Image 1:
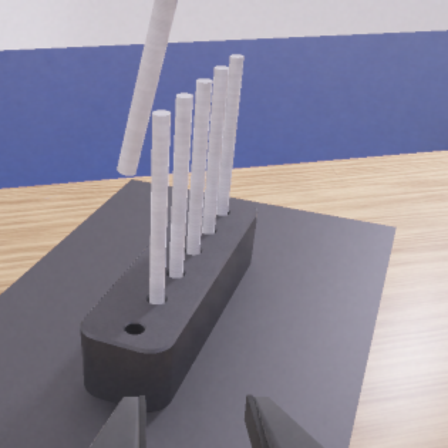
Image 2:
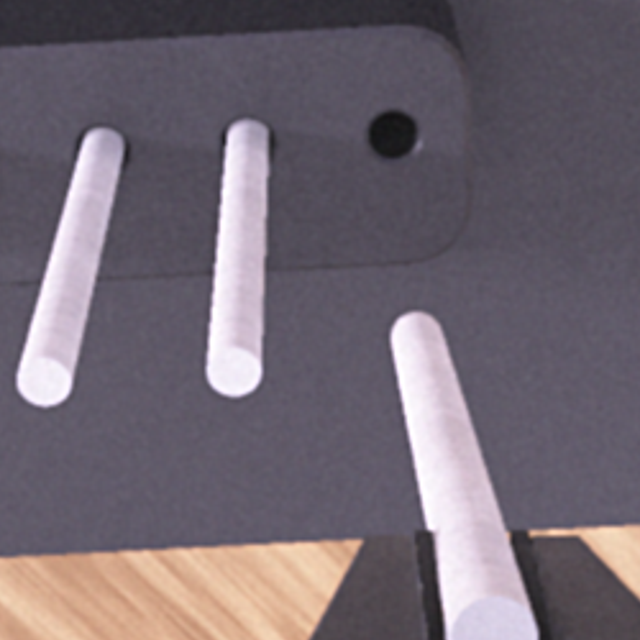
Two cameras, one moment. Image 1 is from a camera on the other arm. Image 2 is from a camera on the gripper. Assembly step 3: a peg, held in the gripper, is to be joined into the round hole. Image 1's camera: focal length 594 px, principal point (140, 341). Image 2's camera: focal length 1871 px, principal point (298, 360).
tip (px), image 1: (126, 170)
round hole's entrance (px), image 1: (134, 327)
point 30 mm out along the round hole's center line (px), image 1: (134, 225)
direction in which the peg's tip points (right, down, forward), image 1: [-0.22, 0.70, 0.68]
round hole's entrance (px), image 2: (393, 136)
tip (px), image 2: (416, 337)
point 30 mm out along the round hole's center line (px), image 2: (409, 252)
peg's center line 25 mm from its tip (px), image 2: (436, 411)
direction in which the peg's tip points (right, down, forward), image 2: [0.01, -0.23, 0.97]
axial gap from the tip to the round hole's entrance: 42.9 mm
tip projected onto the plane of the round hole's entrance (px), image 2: (392, 155)
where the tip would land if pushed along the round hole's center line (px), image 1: (128, 325)
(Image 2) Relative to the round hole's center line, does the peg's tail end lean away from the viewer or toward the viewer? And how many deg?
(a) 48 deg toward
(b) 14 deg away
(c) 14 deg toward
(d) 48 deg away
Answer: c
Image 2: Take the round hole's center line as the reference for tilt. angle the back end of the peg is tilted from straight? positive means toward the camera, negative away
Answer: +14°
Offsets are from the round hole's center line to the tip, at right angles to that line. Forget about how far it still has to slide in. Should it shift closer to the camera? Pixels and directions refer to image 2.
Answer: Yes
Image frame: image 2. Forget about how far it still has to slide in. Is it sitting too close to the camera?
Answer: No
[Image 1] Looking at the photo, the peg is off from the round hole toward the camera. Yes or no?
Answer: No
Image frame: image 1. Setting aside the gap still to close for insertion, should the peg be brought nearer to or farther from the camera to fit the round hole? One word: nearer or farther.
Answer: nearer
